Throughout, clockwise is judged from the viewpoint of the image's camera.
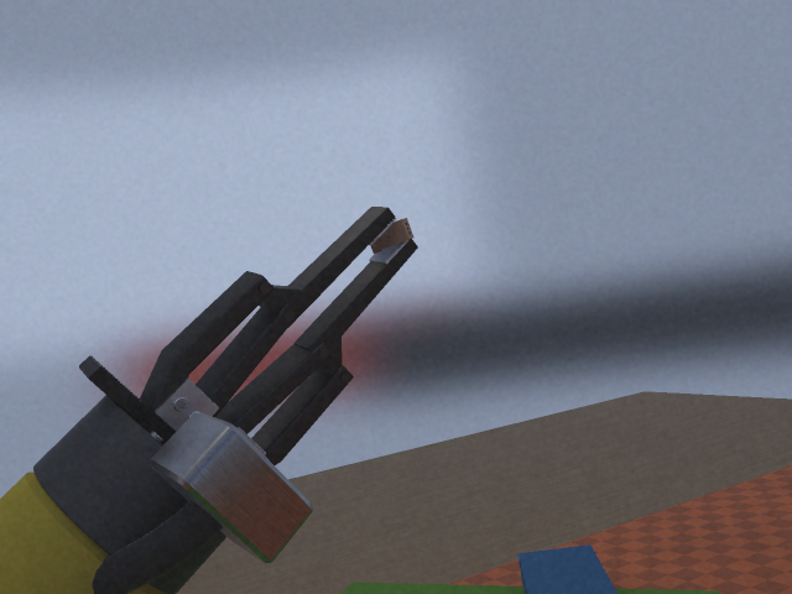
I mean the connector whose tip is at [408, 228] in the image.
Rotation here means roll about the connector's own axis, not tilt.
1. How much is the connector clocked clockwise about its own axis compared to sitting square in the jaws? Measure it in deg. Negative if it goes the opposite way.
28.6
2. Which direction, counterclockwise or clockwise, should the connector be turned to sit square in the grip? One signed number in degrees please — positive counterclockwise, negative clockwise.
28.6
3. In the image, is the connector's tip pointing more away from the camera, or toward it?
Toward
